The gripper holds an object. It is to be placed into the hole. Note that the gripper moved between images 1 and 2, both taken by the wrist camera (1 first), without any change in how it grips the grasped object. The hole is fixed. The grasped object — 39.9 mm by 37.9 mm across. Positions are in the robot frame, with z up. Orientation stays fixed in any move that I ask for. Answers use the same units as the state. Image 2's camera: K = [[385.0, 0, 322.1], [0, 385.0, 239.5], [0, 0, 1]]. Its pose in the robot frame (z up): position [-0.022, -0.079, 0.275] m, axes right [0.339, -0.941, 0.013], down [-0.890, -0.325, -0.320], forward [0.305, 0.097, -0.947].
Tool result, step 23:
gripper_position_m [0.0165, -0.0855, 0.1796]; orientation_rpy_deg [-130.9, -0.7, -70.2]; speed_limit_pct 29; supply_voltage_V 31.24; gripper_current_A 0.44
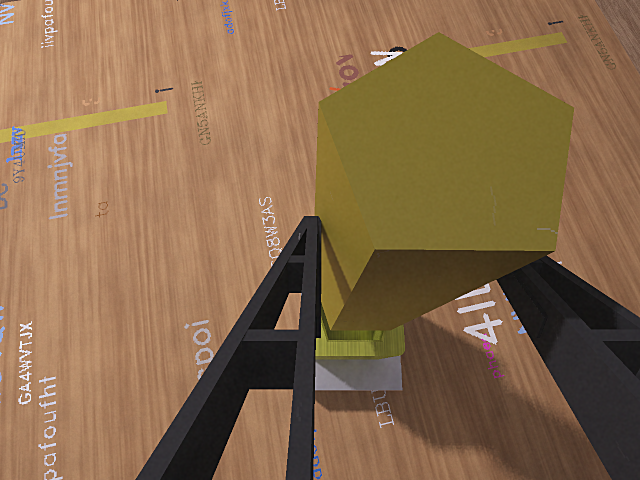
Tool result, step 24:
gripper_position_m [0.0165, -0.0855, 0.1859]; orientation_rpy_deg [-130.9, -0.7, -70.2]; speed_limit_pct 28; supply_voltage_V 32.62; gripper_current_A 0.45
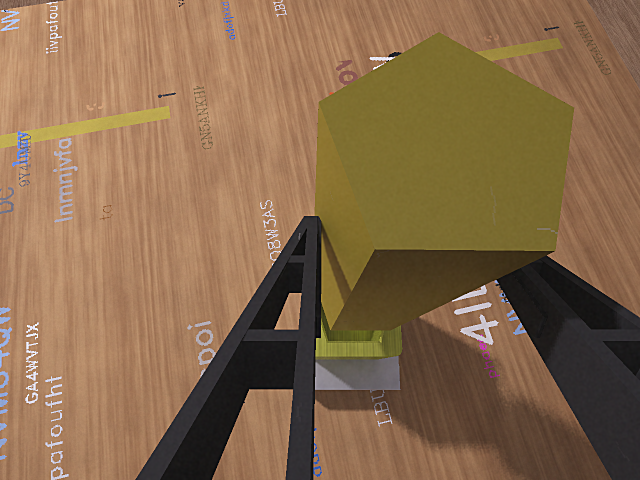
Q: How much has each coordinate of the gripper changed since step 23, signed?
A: [0.0000, 0.0000, 0.0063]

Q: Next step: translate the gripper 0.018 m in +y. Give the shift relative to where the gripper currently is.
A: [0.0000, 0.0180, 0.0000]
